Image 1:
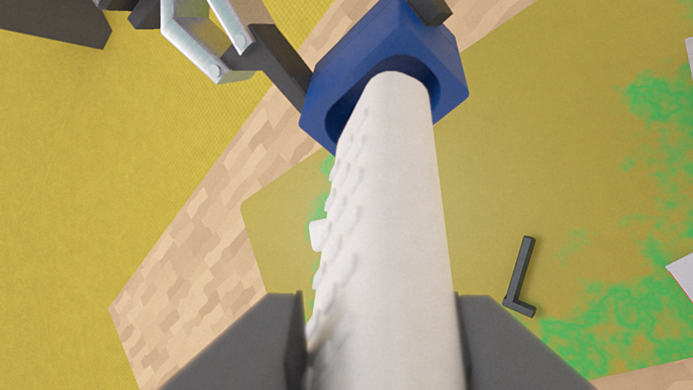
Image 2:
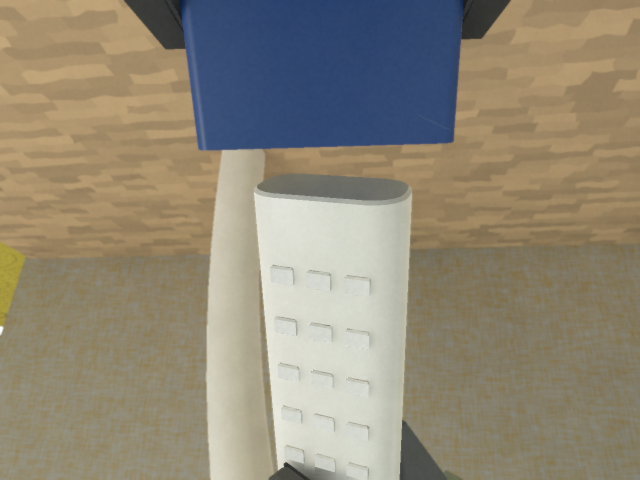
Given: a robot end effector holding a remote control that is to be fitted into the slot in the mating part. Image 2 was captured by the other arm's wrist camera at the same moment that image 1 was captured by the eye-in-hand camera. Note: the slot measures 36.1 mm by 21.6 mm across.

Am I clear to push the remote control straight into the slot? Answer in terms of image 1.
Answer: Not yet. Turn the remote control 20° clockwise, as seen from its tail end. Then slide it straight in.
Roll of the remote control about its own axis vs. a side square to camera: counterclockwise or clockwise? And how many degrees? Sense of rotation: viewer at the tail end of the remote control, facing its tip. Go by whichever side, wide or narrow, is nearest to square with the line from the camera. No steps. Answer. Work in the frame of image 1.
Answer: Clockwise, 25°
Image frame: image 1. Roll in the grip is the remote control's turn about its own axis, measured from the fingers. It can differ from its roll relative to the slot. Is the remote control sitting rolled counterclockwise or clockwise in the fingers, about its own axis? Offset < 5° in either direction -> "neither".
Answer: Clockwise
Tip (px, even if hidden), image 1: (381, 124)
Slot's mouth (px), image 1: (380, 109)
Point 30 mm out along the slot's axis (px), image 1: (378, 168)
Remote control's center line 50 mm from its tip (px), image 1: (378, 253)
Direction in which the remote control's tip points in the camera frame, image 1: [0.07, -0.62, 0.79]
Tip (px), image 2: (331, 185)
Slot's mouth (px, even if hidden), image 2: (325, 133)
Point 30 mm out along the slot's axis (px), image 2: (328, 273)
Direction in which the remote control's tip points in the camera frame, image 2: [-0.03, -0.93, -0.38]
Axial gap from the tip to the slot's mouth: 10.2 mm
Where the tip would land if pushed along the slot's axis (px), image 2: (330, 133)
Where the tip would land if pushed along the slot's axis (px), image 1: (382, 106)
